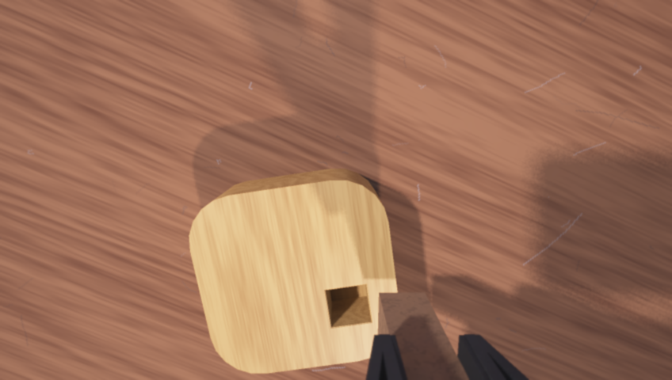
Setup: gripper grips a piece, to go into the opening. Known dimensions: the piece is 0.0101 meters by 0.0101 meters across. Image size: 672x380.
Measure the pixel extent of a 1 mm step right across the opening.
4.0
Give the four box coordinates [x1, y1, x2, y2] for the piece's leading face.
[377, 292, 424, 334]
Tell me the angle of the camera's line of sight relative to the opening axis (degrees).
27.5
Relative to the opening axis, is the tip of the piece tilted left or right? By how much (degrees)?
0.0 deg
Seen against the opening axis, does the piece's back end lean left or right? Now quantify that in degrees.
0.0 deg
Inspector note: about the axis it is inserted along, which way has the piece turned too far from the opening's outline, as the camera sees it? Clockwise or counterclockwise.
clockwise
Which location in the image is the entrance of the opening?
(348, 306)
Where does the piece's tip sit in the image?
(401, 313)
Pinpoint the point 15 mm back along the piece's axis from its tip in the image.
(414, 354)
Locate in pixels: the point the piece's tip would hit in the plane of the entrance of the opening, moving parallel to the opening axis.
(393, 291)
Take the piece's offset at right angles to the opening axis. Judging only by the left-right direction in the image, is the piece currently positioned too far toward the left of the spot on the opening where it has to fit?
No
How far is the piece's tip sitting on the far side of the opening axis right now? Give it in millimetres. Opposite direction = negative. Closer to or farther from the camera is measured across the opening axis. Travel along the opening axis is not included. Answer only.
-1.6
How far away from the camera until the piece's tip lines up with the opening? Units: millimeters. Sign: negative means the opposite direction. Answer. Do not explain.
1.6
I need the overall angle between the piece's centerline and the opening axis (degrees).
0.0
